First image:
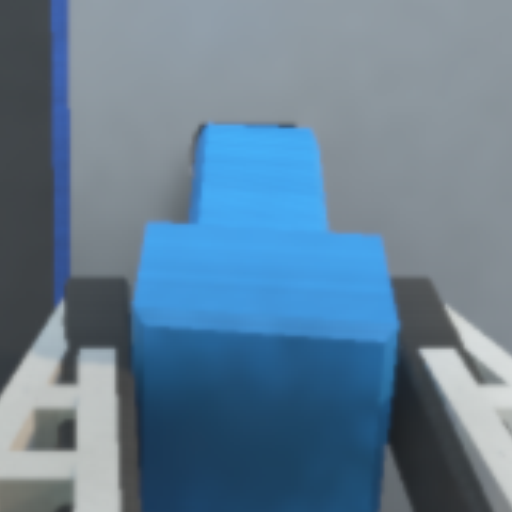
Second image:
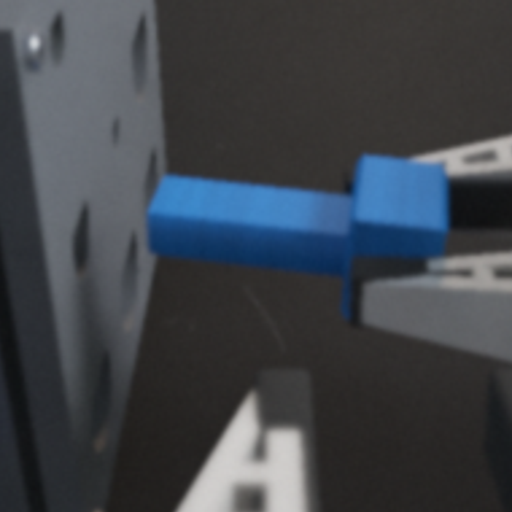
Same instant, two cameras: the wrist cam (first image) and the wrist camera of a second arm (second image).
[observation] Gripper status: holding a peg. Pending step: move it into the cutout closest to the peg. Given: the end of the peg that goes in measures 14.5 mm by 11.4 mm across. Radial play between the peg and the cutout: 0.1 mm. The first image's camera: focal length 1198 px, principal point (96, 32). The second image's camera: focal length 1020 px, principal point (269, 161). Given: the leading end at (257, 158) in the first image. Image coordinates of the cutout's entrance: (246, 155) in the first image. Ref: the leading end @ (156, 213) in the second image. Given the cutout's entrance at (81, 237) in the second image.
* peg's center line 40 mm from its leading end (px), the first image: (257, 361)
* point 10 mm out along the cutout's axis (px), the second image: (137, 237)
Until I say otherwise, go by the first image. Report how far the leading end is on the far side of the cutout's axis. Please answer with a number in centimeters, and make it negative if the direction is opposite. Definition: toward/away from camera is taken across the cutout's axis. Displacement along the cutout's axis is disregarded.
-0.56
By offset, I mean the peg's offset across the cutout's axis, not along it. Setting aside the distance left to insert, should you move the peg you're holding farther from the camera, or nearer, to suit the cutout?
Farther
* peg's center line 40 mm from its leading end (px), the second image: (385, 239)
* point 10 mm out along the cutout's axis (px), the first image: (256, 188)
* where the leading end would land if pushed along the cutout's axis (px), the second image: (77, 212)
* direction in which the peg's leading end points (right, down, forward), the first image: [0.12, -0.34, 0.93]
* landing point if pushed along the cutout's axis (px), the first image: (243, 114)
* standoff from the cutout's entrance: 1.39 cm
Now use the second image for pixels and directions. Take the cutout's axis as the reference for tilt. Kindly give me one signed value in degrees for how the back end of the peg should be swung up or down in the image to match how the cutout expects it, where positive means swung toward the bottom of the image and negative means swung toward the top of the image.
-6°
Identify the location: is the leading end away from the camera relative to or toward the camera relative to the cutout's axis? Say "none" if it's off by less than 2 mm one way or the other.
toward
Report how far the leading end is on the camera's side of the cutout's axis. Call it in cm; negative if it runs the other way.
0.38
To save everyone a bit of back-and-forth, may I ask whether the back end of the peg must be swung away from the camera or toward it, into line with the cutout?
Away
